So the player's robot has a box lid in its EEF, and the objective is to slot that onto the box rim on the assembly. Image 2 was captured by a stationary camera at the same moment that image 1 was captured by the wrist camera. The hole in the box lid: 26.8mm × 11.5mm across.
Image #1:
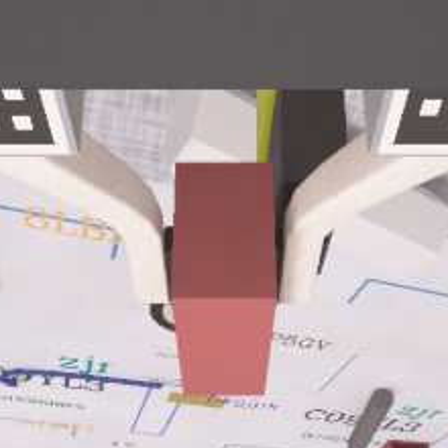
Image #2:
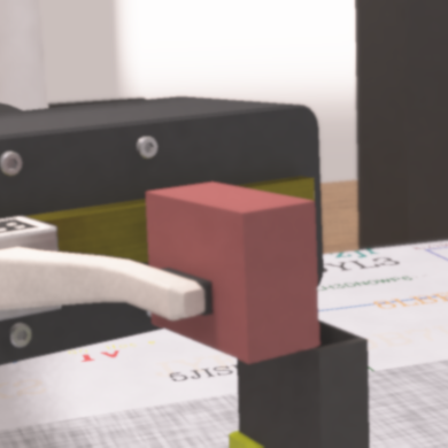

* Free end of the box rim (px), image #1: (303, 230)
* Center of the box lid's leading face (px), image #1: (224, 228)
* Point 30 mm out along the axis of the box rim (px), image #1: (307, 381)
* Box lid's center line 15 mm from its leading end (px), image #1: (224, 300)
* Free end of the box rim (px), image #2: (298, 326)
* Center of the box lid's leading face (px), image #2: (231, 335)
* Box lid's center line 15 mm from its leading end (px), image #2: (228, 253)
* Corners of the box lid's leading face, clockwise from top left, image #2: (151, 324), (218, 310), (319, 346), (248, 364)
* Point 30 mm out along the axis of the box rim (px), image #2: (295, 167)
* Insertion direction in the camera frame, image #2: [0.04, 0.99, 0.11]
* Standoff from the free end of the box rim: 1 mm
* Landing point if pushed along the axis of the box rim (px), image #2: (232, 339)
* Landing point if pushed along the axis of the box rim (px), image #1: (224, 224)
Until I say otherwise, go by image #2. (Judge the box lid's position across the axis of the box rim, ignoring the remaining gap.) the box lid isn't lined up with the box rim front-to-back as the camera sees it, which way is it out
forward, toward the camera
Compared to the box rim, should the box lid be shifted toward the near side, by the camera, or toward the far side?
Toward the far side, 7 mm.
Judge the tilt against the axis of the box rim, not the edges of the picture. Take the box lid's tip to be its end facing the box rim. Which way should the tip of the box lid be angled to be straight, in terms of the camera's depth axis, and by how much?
Away from the camera, 2°
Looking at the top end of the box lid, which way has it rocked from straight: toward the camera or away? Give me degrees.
Away from the camera, 2°
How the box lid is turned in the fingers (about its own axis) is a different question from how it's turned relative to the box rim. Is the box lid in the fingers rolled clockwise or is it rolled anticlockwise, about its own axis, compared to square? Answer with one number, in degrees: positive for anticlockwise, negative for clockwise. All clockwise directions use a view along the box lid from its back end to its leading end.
0
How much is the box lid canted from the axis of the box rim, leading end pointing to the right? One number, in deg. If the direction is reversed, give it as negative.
1
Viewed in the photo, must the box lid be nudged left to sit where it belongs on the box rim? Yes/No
No
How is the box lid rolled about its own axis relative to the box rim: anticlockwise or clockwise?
Anticlockwise
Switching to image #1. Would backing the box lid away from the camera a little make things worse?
No
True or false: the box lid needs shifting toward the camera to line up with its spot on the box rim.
False
